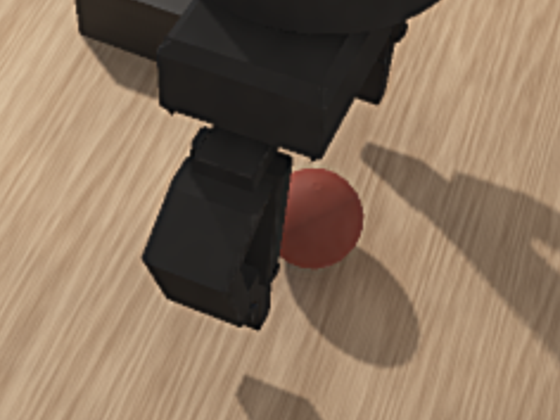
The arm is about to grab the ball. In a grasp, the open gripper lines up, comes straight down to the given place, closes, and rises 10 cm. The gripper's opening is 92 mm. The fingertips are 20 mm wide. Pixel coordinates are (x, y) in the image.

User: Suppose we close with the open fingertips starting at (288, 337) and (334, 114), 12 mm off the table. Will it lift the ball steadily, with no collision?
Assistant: Yes.
